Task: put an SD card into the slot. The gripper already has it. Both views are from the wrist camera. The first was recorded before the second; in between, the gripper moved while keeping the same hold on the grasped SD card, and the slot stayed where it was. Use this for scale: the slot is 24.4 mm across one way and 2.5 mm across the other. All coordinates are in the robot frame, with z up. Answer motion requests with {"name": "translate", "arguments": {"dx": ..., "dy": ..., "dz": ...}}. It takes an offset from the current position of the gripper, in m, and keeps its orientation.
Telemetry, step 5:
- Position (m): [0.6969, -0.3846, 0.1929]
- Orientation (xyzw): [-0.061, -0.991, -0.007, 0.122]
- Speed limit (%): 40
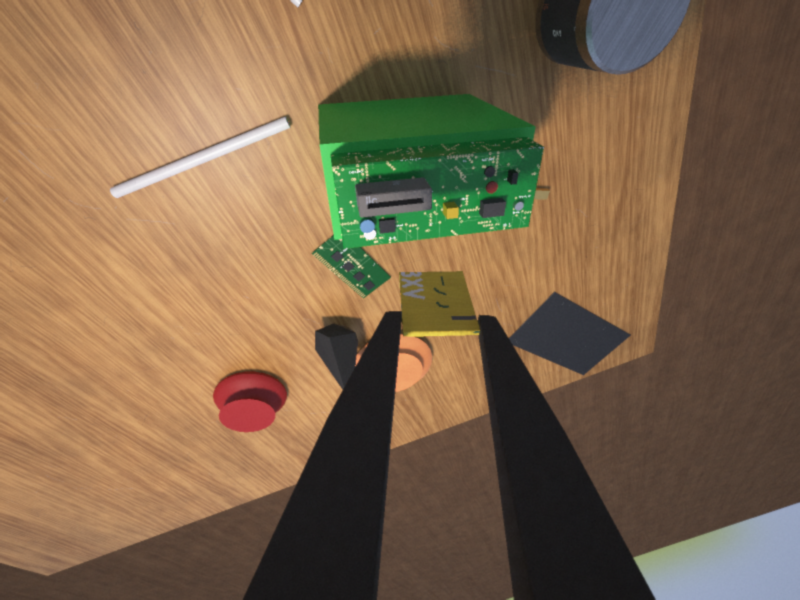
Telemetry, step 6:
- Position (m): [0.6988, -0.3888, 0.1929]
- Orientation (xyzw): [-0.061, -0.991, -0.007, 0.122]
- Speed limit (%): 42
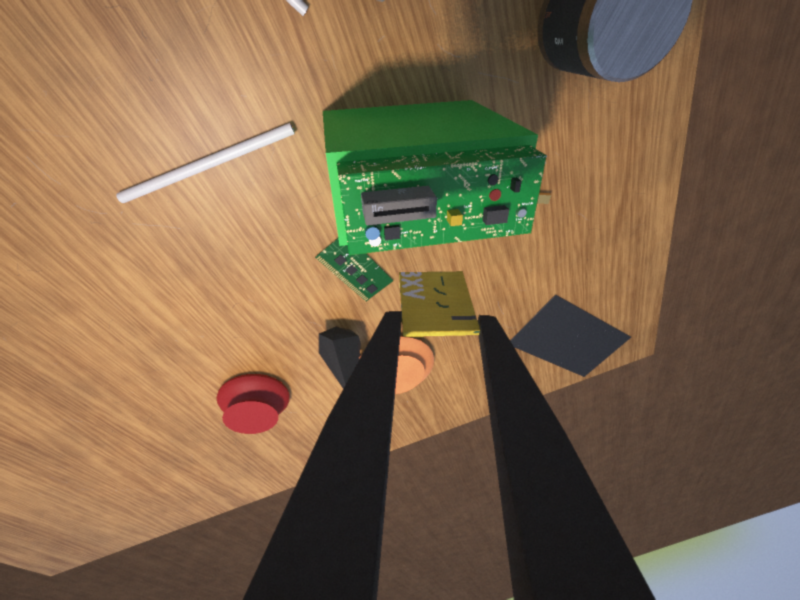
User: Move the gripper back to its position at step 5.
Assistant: {"name": "translate", "arguments": {"dx": -0.0019, "dy": 0.0042, "dz": 0.0000}}
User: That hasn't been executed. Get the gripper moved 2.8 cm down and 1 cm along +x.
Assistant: {"name": "translate", "arguments": {"dx": 0.0100, "dy": 0.0000, "dz": -0.0280}}
